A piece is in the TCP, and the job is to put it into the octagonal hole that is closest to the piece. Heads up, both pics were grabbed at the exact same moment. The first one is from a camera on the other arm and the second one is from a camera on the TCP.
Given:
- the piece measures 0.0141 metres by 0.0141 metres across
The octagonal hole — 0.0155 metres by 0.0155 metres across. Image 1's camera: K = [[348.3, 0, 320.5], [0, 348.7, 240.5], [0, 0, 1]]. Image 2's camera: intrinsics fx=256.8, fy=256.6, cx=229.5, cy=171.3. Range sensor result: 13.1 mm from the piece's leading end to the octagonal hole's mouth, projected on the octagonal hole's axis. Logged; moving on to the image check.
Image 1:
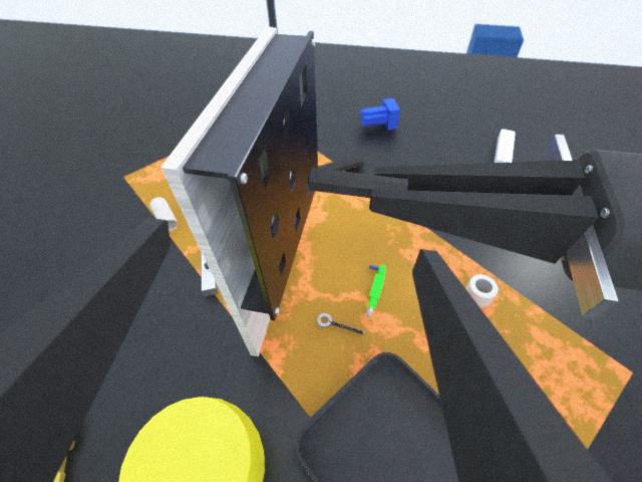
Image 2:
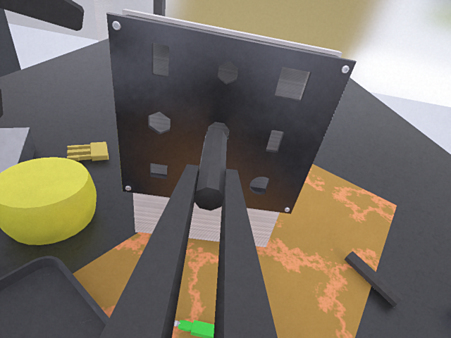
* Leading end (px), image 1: (311, 179)
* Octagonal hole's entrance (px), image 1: (292, 177)
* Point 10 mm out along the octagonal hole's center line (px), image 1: (307, 179)
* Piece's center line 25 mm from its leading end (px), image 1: (348, 183)
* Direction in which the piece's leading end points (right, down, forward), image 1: [-0.98, -0.15, 0.14]
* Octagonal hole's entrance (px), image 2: (218, 132)
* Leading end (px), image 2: (215, 138)
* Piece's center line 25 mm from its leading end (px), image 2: (213, 158)
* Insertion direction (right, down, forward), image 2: [0.01, -0.58, 0.82]
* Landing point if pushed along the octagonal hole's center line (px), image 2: (216, 129)
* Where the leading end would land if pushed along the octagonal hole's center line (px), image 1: (291, 176)
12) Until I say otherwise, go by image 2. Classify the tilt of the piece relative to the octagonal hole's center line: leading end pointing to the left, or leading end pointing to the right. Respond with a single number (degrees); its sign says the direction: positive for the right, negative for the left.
0
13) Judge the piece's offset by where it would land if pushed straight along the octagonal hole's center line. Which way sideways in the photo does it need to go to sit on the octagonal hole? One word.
right
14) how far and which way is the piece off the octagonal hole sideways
1.3 mm left
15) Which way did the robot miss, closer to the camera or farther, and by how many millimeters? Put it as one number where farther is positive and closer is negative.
-2.2 mm
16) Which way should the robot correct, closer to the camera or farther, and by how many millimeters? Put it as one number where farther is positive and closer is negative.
+2.2 mm
